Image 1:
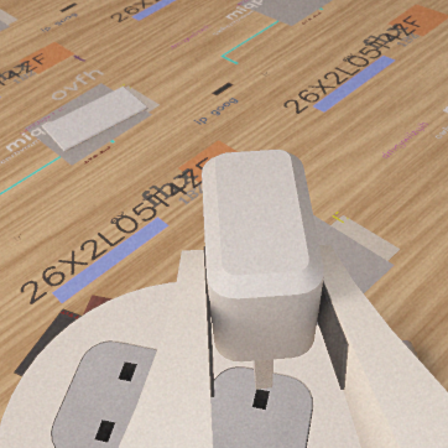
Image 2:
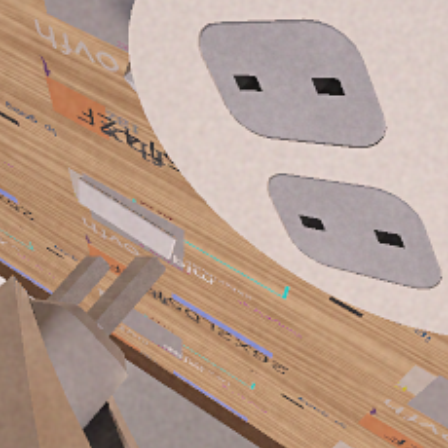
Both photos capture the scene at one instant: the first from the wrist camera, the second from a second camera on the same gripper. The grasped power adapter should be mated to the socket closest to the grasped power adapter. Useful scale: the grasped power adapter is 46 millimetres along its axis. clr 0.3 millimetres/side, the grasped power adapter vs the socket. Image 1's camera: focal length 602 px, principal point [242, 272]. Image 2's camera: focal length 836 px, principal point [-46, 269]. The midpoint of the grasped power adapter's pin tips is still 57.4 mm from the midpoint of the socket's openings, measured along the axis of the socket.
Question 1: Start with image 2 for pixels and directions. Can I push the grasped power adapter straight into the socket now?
No. Turn the grasped power adapter 17 degrees clockwise, as seen from its back end. Then guide it straight in.
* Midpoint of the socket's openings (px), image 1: [254, 429]
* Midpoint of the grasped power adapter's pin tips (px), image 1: [258, 337]
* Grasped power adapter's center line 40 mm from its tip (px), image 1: [258, 230]
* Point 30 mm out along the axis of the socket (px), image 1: [256, 387]
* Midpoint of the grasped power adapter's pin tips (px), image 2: [124, 260]
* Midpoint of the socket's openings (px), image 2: [285, 84]
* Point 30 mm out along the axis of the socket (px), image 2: [203, 173]
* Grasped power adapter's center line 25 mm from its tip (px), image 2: [48, 347]
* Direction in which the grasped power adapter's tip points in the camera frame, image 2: [0.67, -0.71, 0.21]
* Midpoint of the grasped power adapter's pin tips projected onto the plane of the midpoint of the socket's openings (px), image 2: [286, 84]
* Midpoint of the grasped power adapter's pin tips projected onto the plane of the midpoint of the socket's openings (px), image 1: [254, 430]
